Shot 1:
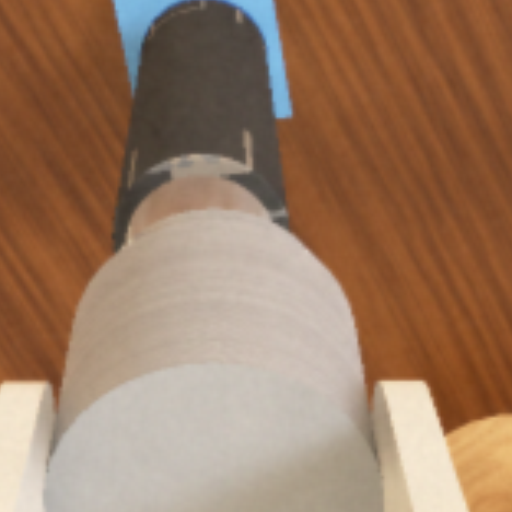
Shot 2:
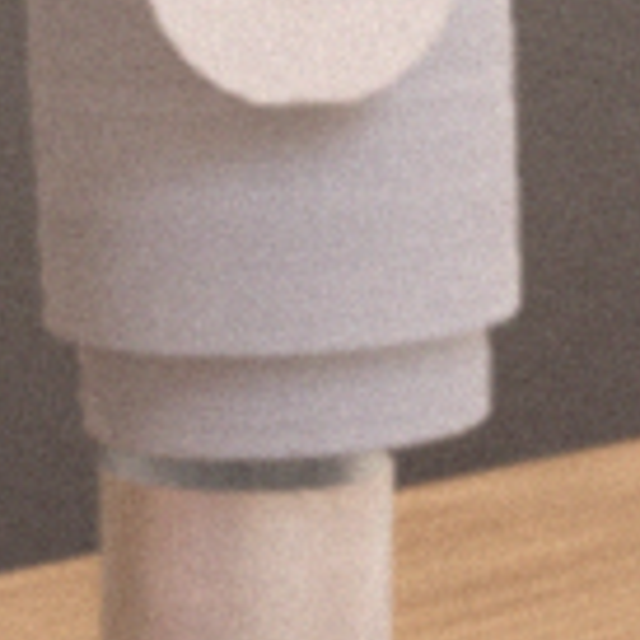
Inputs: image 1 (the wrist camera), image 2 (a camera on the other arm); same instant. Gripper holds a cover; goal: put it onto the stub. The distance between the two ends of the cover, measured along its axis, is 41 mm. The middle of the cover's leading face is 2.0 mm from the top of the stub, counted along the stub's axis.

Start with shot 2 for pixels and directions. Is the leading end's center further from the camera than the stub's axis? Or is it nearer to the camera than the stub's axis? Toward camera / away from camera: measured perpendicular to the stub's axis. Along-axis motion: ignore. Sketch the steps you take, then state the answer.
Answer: Shot 2: leading end at [286, 417], stub at [246, 436]
Shot 1: leading end at [213, 312], stub at [199, 325]
Let g be the gap along the axis, d the offset away from shot 2's camera, and s the offset to the right in shot 2
s ≈ 3.3 mm
In shot 2 it looks 1.6 mm out along the axis: 0.98 g + 0.21 d = 1.6
In shot 1 it looks 1.9 mm across the axis (right is positive): -1.0 d + 0.05 s = 1.9
Solving: g = 2.0 mm, d = -1.7 mm
Final answer: nearer
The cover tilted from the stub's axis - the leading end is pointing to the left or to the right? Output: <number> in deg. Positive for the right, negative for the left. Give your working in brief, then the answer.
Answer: Leading end at [286, 417]
20 mm back along its center line: [276, 171]
If it were straight, that would be at [289, 171]
The difference has a component of 13.6 px to the left
At about 12.53 px/mm, that's 13.6 / 12.53 = 1.1 mm
Its tail end leans asin(1.1 / 20) = 3° that way, so its leading end points to the right
Final answer: 3
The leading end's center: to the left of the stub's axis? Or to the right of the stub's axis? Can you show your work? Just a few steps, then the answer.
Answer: Leading end at [286, 417], stub at [246, 436]
Gap along the axis ≈ 2.0 mm
Pushed straight on, it lands at [286, 441]
Its miss has a component of 40.2 px to the right
Scale that way ≈ 12.29 px/mm
Offset = 40.2 / 12.29 = 3.3 mm
Final answer: right
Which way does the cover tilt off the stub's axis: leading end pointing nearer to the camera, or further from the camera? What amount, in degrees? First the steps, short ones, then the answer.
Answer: If it were straight, the cover would be seen about 78° from end-on
It's seen about 78° from end-on
Its tail end leans 78 - 78 = 0°
Final answer: 0 degrees
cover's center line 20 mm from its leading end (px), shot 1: [213, 396]
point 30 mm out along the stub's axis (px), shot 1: [197, 446]
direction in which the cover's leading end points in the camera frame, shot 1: [0.00, -0.38, 0.93]
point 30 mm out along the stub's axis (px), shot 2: [249, 69]
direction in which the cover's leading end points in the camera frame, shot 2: [0.04, 0.98, 0.18]
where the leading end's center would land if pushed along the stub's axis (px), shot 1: [213, 305]
